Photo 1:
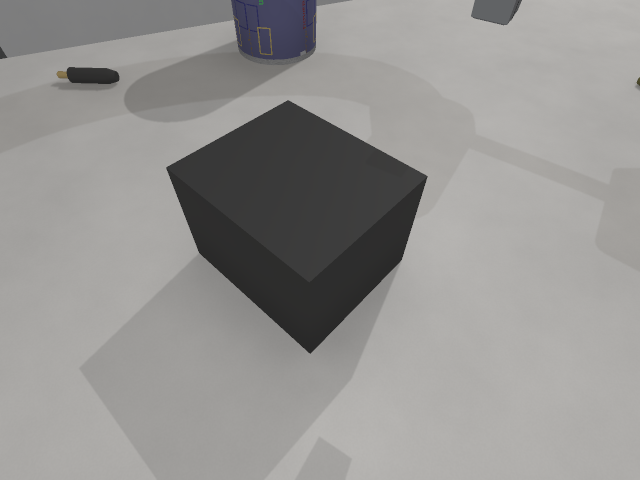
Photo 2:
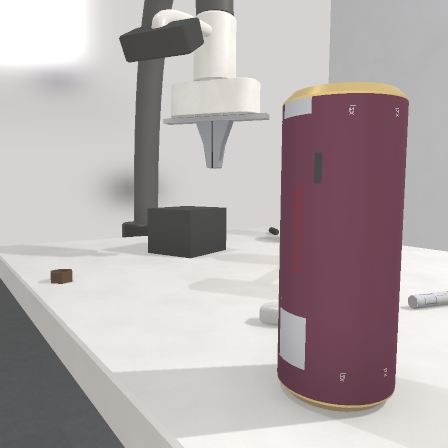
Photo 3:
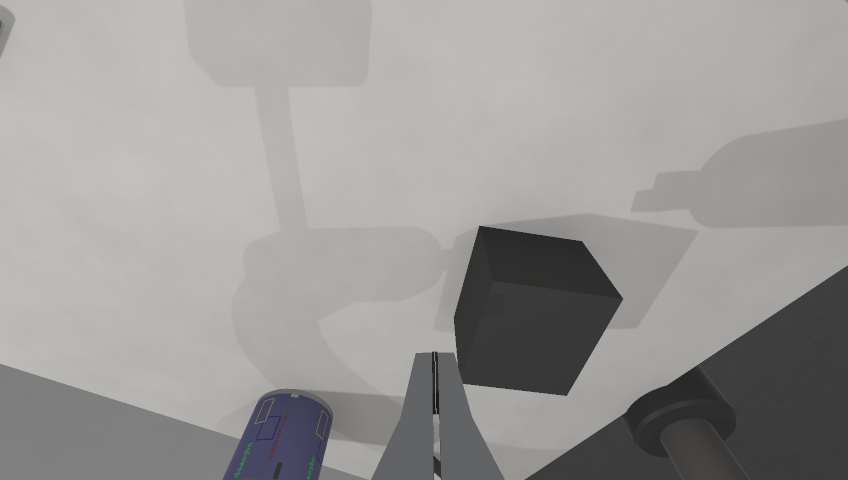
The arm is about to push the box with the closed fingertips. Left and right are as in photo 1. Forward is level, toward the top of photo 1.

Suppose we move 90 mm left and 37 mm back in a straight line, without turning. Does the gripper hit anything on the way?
No.
